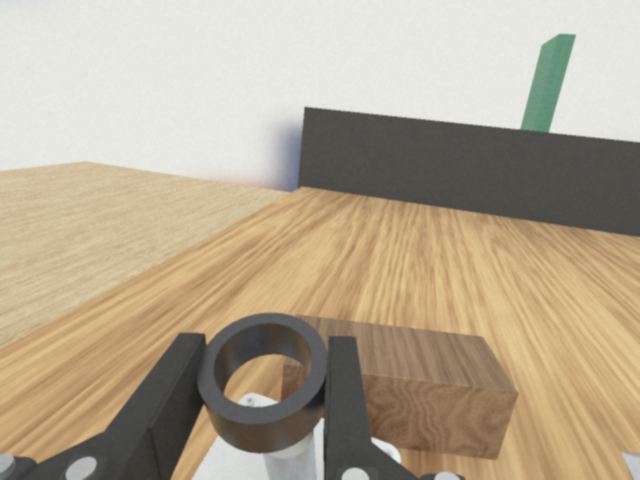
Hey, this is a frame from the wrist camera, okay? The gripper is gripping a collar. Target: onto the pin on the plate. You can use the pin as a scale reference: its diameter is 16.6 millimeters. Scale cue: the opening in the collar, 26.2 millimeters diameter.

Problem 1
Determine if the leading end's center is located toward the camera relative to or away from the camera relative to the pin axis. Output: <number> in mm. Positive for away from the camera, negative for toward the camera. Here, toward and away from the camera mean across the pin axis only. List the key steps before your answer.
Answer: Leading end at (268, 392), pin at (286, 430)
Gap along the axis ≈ 13.5 mm
Pushed straight on, it lands at (273, 416)
Its miss has a component of 16.0 px away from the camera
Scale that way ≈ 3.13 px/mm
Offset = 16.0 / 3.13 = 5.1 mm
So: 5.1
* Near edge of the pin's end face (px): (291, 457)
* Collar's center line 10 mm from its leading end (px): (265, 371)
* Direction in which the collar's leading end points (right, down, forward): [0.02, 0.80, 0.60]
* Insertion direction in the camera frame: [0.02, 0.80, 0.60]
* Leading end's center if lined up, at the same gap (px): (282, 405)
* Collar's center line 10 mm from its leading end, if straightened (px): (265, 371)
